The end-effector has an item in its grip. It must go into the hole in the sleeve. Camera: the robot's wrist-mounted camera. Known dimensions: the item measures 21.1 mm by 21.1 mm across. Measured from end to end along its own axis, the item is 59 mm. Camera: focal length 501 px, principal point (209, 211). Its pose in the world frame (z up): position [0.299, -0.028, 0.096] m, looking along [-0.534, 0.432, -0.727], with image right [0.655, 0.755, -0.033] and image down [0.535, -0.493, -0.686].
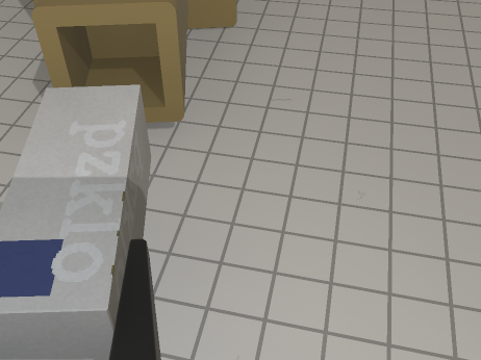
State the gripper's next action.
It's lined up and straight, so guide it straight in.

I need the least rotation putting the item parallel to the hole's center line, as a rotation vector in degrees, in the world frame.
[0, 0, 0]

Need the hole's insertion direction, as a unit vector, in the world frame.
[-0.77, 0.64, 0.00]

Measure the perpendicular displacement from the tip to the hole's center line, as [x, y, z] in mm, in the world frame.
[0.1, 0.1, 0.2]

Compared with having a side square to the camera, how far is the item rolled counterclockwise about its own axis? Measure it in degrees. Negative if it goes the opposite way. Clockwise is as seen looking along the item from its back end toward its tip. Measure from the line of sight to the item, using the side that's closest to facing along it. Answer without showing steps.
20
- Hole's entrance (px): (114, 69)
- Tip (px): (102, 124)
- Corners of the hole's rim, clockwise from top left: (56, 26), (155, 23), (165, 107), (78, 110)
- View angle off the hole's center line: 32 degrees
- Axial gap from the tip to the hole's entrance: 24 mm
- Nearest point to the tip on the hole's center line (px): (102, 123)
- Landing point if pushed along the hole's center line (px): (113, 70)
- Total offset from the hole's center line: 0 mm
